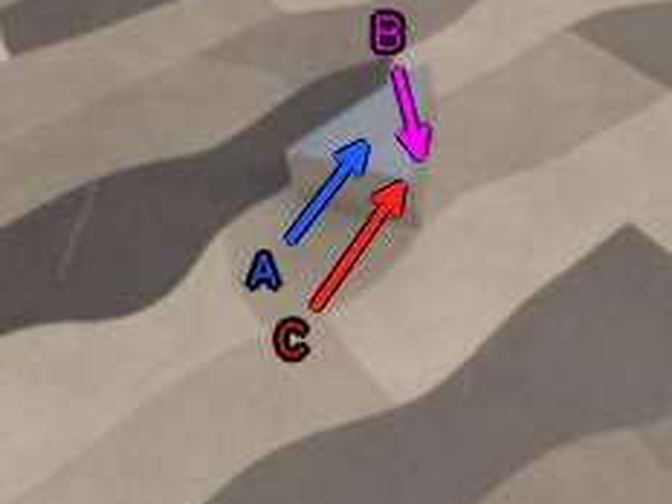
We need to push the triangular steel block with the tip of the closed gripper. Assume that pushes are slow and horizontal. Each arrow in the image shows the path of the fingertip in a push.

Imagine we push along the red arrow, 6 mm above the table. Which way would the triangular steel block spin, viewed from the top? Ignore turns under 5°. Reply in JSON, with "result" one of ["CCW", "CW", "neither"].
{"result": "CCW"}

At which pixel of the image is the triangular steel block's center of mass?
(381, 152)

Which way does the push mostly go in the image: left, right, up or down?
up
